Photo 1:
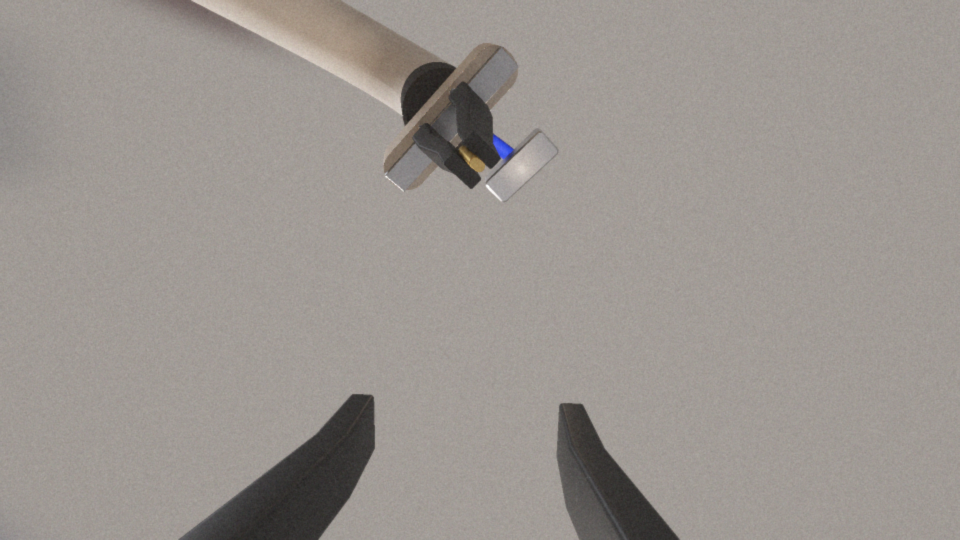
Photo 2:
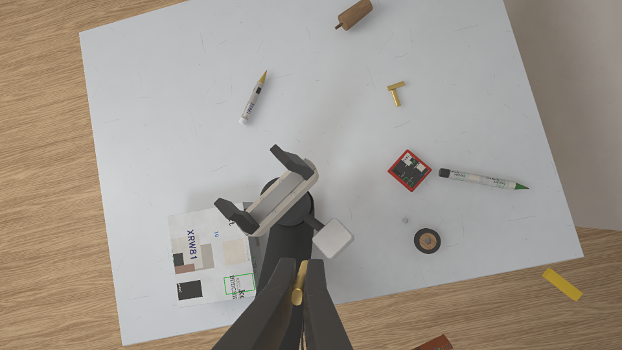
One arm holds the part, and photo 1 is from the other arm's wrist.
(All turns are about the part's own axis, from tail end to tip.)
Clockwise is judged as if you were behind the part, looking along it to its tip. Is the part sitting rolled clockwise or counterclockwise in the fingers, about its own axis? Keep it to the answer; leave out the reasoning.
clockwise

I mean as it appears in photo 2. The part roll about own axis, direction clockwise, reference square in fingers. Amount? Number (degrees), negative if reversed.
5
